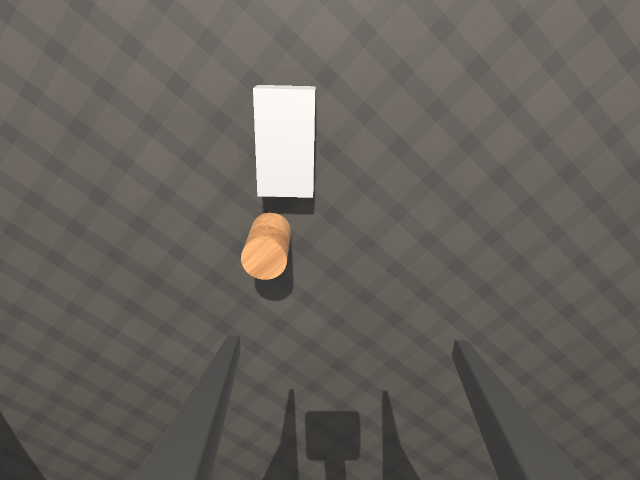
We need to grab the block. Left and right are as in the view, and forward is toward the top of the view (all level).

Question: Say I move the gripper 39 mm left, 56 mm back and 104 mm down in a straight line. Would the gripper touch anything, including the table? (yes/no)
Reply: no
